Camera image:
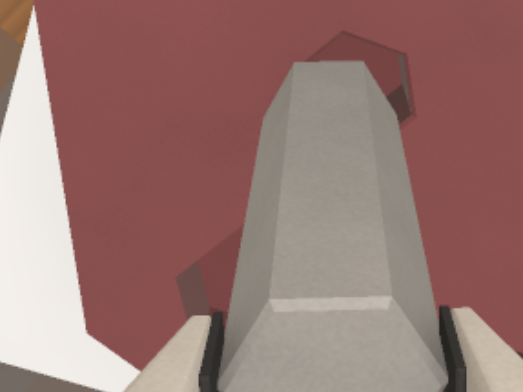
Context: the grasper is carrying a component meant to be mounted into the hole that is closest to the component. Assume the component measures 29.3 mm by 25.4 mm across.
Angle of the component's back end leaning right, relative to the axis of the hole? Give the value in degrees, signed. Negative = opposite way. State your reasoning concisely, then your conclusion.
Tip at [330, 114]
50 mm back along its center line: [331, 226]
If it were straight, that would be at [332, 213]
The difference has a component of 2.3 px left
At about 5.99 px/mm, that's 2.3 / 5.99 = 0.4 mm
Its back end leans asin(0.4 / 50) = 0° that way
=> 0

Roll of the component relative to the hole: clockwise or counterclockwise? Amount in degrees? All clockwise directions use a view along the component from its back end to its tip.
counterclockwise, 22°

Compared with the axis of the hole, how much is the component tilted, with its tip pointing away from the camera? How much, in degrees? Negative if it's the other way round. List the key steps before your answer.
Tip at [330, 114]
50 mm back along its center line: [331, 226]
If it were straight, that would be at [332, 213]
The difference has a component of 12.8 px away from the camera
At about 5.41 px/mm, that's 12.8 / 5.41 = 2.4 mm
Its back end leans asin(2.4 / 50) = 3° that way, so its tip points towards the camera
=> -3
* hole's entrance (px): [353, 95]
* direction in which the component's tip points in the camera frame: [-0.02, -0.39, 0.92]
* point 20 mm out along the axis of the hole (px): [356, 124]
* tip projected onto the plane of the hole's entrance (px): [329, 95]
